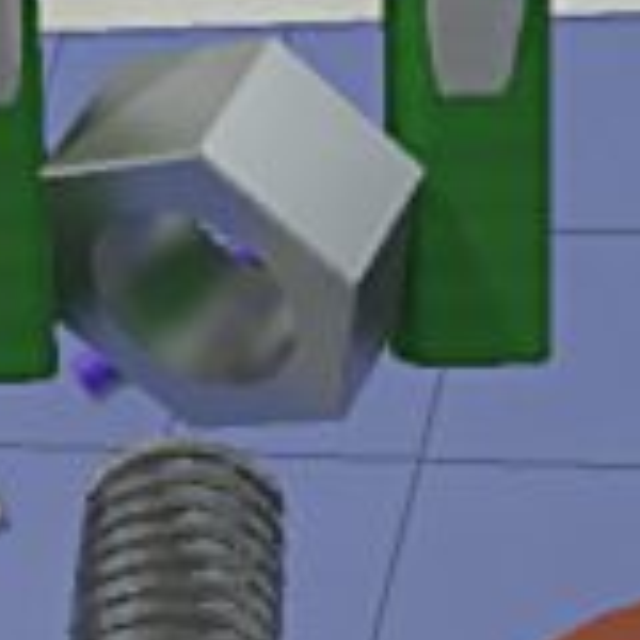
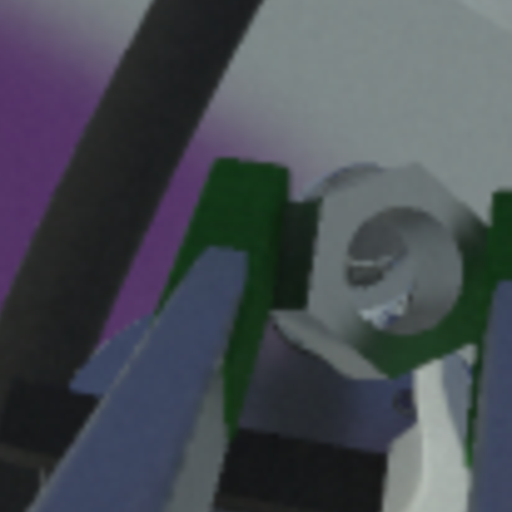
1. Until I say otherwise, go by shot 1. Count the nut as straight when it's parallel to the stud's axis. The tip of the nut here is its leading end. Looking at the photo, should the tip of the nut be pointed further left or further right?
It should be pointed further right.

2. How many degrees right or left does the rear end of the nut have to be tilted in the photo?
21.4° left.

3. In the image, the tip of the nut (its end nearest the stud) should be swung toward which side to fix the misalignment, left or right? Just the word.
right

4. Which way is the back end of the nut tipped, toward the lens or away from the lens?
Toward the lens

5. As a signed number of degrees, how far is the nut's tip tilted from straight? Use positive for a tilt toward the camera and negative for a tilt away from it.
-3.4°

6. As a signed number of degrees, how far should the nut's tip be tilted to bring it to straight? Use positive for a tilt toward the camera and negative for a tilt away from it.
+3.4°

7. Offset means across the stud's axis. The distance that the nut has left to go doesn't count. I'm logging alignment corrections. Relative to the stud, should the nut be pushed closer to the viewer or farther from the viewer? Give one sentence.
It should be pushed farther from the viewer.

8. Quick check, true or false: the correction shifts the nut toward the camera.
False

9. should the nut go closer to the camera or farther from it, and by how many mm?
farther from the camera, 8.0 mm
